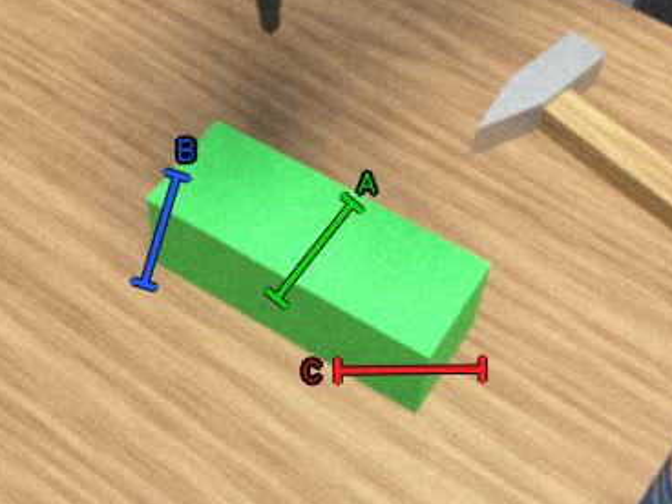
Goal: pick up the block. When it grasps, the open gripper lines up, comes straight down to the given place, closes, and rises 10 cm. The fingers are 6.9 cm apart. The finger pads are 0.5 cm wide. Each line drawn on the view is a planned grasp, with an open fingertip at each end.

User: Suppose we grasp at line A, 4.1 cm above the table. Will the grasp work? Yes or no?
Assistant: Yes
